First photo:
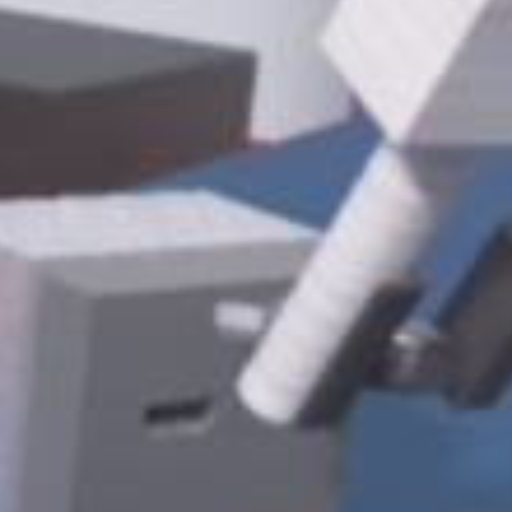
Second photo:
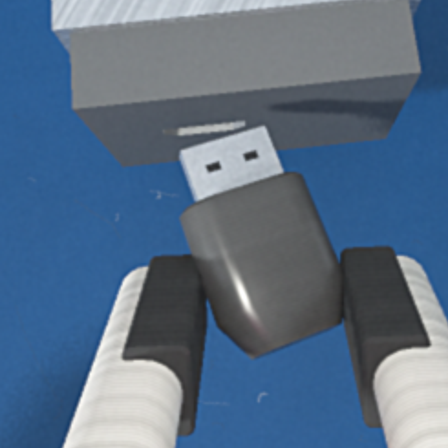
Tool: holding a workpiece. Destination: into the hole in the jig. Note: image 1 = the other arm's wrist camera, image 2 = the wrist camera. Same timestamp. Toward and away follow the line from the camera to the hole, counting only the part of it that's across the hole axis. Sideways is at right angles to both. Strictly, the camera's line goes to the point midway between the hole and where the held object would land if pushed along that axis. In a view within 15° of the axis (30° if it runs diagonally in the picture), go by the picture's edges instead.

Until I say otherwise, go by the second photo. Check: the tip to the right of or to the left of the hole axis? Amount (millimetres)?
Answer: Right, 2.5 mm

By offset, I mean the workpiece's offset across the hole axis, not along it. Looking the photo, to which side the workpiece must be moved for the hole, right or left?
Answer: Left

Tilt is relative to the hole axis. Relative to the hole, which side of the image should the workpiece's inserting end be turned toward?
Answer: Right

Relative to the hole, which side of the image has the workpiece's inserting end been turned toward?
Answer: Left

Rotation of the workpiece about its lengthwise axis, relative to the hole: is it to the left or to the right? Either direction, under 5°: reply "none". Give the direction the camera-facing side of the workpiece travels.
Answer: Right

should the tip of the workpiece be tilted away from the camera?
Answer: no

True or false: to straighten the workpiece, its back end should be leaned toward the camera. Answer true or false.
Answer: false

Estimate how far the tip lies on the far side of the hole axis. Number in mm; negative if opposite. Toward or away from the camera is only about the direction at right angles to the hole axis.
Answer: -16.7

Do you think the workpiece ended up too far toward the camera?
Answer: Yes
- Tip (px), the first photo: [241, 321]
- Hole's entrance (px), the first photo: [181, 417]
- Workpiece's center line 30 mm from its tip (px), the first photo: [423, 362]
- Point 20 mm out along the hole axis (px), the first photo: [269, 462]
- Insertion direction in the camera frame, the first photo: [-0.61, -0.22, 0.76]
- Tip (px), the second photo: [221, 142]
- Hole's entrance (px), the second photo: [204, 129]
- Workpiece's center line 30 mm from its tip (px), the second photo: [291, 326]
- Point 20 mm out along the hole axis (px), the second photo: [214, 241]
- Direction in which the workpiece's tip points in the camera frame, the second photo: [-0.36, -0.86, 0.36]
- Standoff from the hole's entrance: 6.8 mm
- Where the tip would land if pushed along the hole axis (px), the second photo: [217, 101]
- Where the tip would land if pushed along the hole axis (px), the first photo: [211, 309]
